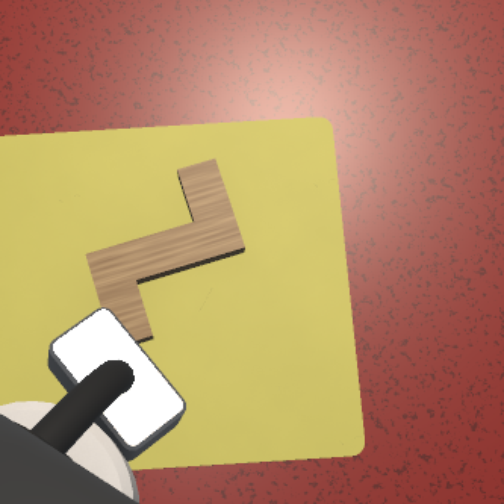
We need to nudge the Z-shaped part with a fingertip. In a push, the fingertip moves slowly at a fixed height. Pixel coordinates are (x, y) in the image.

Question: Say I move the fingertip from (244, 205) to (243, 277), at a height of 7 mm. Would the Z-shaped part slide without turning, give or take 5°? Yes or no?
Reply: No
